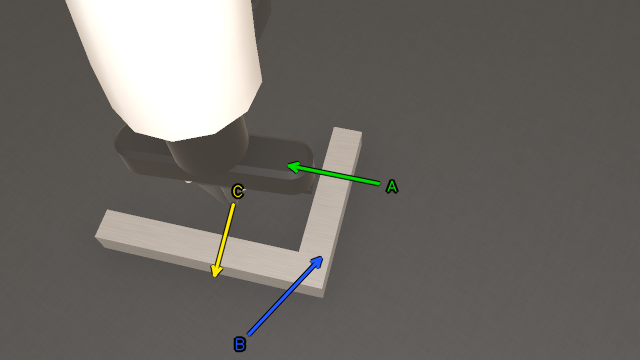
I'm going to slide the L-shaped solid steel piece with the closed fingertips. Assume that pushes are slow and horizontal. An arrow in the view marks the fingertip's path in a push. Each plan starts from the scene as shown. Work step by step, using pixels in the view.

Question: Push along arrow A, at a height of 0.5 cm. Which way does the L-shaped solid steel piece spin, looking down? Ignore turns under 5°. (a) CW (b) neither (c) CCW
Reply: Center of mass: (260, 230)
Path: (378, 183) to (289, 165)
Looking along the push, its line passes 5.4 cm right of the center of mass.
Pushing on the right turns it counterclockwise.
Answer: c

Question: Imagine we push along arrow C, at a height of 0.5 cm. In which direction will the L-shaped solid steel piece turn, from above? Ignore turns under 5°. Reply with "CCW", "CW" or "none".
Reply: Center of mass: (260, 230)
Path: (233, 204) to (214, 274)
Looking along the push, its line passes 2.4 cm right of the center of mass.
Pushing on the right turns it counterclockwise.
Answer: CCW
